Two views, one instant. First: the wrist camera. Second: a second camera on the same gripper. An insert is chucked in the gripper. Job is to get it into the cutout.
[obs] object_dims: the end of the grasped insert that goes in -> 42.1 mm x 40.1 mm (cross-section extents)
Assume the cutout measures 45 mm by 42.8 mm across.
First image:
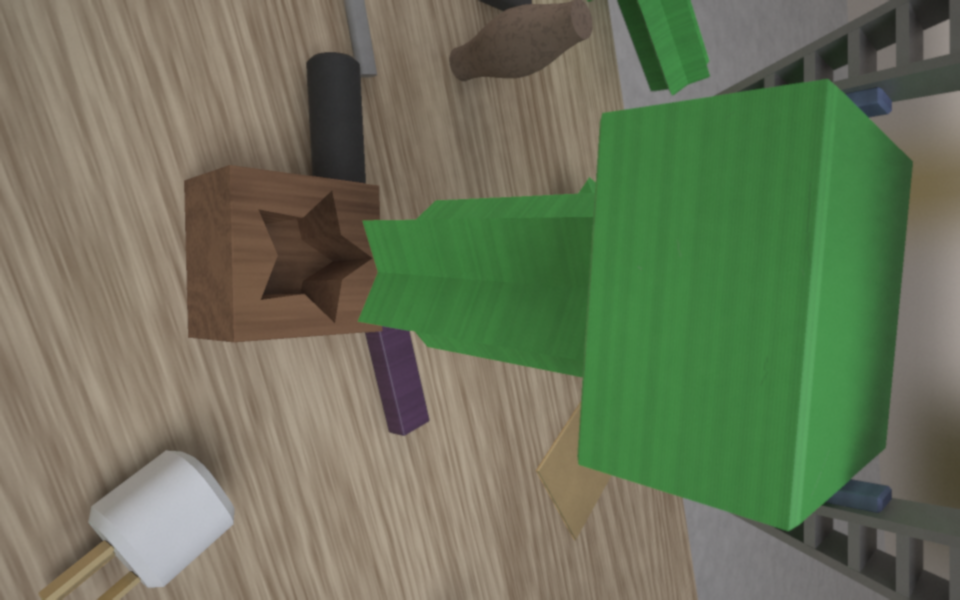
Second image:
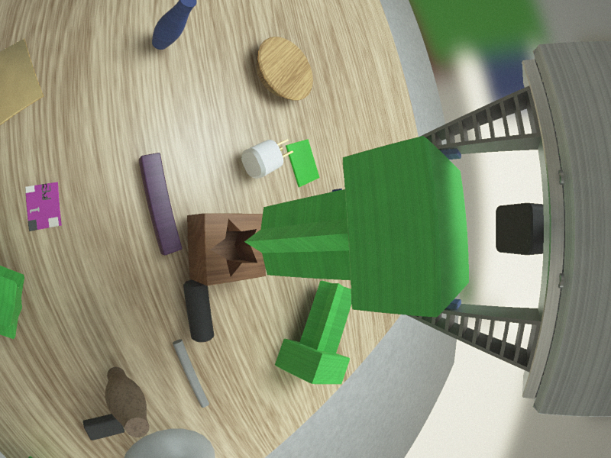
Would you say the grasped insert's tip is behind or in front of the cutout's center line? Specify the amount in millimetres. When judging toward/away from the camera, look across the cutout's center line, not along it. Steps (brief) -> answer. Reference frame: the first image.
The first image: tip at (410, 273), cutout at (314, 256)
The second image: tip at (272, 240), cutout at (237, 247)
Let g be the gap along the axis, d the offset away from the first image's camera, and s the offset downward in the first image
s ≈ 7.0 mm
In the first image it looks 25.2 mm out along the axis: 0.53 g + 0.85 d - 0.03 s = 25.2
In the second image it looks 21.8 mm out along the axis: 0.53 g - 0.83 d - 0.19 s = 21.8
Solving: g = 45.8 mm, d = 1.4 mm
Answer: behind, 1.4 mm

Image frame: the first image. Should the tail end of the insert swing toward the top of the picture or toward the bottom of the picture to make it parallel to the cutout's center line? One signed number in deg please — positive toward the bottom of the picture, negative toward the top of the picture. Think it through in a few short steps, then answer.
Tip at (410, 273)
50 mm back along its center line: (555, 284)
If it were straight, that would be at (555, 266)
The difference has a component of 17.7 px toward the bottom of the picture
At about 4.46 px/mm, that's 17.7 / 4.46 = 4.0 mm
Its tail end leans asin(4.0 / 50) = 5° that way, so its tip points toward the top of the picture
Answer: -5

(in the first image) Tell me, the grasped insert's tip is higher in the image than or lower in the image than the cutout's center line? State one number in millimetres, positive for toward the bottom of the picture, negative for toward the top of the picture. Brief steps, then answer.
Tip at (410, 273), cutout at (314, 256)
Gap along the axis ≈ 45.9 mm
Pushed straight in, it lands at (320, 277)
Its miss has a component of 21.4 px toward the bottom of the picture
Scale that way ≈ 3.04 px/mm
Offset = 21.4 / 3.04 = 7.0 mm
Answer: 7.0
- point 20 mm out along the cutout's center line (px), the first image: (349, 253)
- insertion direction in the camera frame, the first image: [-0.73, 0.00, 0.69]
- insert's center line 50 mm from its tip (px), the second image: (335, 235)
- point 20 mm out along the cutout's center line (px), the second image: (252, 249)
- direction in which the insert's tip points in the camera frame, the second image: [-0.72, 0.08, 0.69]
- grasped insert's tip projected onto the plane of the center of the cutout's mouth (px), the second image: (234, 238)
